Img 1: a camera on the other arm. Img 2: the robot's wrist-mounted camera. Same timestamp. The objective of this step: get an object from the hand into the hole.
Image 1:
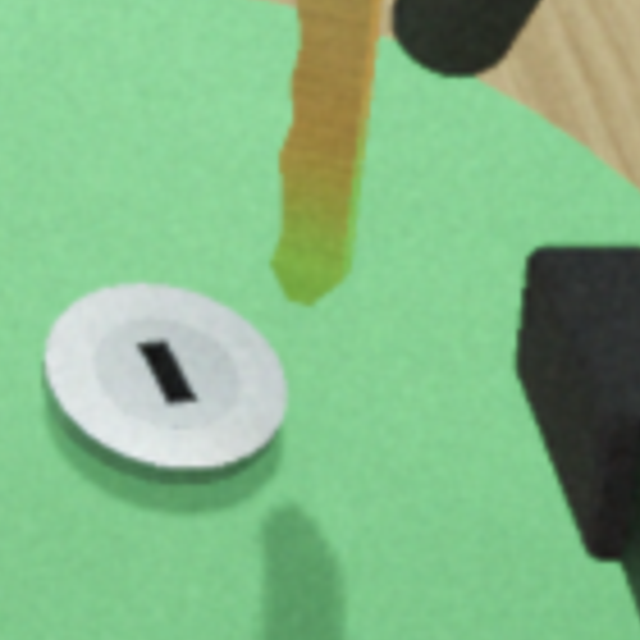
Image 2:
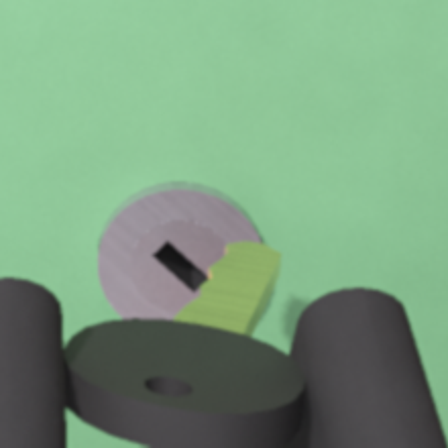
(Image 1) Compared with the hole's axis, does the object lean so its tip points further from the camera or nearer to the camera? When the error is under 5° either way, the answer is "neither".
Nearer
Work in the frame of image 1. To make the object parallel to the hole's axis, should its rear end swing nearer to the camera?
Yes
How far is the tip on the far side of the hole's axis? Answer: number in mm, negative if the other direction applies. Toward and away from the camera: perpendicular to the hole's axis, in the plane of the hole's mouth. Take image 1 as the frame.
+5.3
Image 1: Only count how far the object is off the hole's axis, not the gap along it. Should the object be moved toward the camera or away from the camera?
toward the camera
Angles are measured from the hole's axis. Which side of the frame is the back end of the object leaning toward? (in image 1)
Left
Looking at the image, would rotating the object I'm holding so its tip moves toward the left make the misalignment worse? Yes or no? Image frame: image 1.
No
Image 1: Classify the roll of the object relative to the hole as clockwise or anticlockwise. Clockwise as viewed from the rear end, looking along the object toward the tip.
Anticlockwise
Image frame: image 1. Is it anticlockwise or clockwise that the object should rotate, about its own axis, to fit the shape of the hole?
Clockwise
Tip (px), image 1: [304, 297]
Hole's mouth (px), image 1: [166, 372]
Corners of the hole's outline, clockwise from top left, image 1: [135, 343], [165, 339], [199, 401], [168, 406]
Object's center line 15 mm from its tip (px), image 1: [320, 140]
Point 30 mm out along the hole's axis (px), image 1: [247, 118]
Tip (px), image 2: [253, 252]
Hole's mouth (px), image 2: [180, 266]
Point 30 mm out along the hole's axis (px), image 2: [193, 401]
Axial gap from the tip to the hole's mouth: 8.8 mm
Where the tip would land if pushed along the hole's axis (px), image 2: [246, 220]
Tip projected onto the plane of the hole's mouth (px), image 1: [279, 366]
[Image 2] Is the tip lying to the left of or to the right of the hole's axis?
Right
